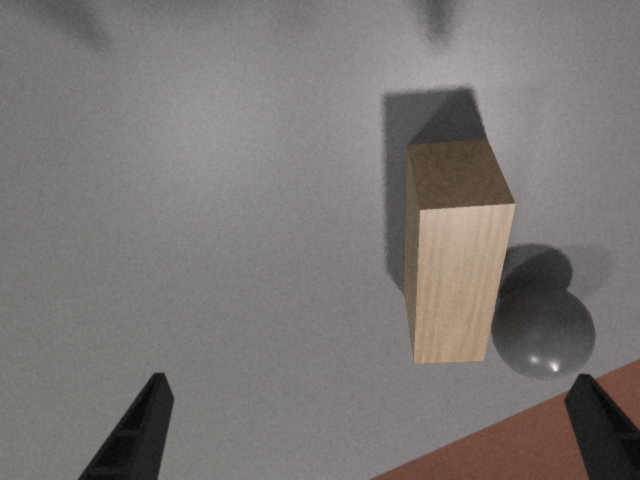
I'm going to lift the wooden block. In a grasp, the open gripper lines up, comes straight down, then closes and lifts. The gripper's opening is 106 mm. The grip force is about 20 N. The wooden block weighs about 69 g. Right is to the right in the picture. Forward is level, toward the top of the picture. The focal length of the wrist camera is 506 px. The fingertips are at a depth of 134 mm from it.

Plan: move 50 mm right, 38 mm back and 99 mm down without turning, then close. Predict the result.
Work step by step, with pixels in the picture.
Open fingertips: [344, 241] and [577, 240]
Their height above the table: 2 mm
Way in: clear.
The fingers overlap it by 38 mm from their tips.
Width at the pads: 32 mm
Once gripped, the pads press on it head-on.
Weight: about 69 g
Center of mass: [447, 260], 6 mm horizontally from the middle of where it's gripped
The pads can hold that.
Answer: It's held firmly, and lifts cleanly.

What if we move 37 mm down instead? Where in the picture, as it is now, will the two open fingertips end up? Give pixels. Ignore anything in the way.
[196, 282] and [529, 282]

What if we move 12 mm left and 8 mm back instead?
[132, 400] and [518, 402]

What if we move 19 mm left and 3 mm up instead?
[95, 394] and [501, 395]

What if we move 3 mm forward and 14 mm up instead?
[153, 431] and [596, 434]

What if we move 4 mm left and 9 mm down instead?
[161, 355] and [542, 356]

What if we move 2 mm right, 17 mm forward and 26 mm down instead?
[185, 270] and [564, 269]
